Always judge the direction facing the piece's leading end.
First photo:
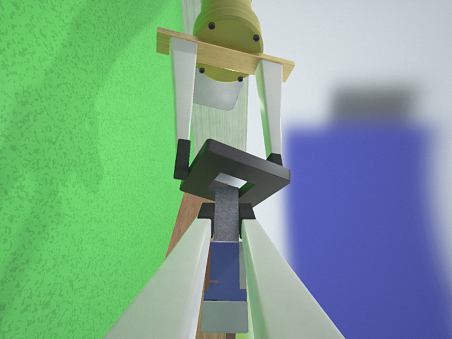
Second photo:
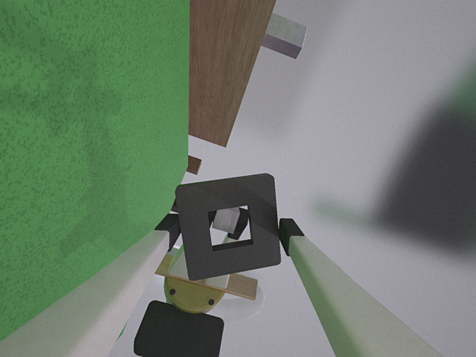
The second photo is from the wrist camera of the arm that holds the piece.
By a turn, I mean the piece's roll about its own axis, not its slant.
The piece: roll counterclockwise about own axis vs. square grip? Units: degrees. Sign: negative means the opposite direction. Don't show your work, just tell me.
-9

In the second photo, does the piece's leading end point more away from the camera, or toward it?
away

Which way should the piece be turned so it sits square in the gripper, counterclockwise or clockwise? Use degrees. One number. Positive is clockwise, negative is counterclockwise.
-9
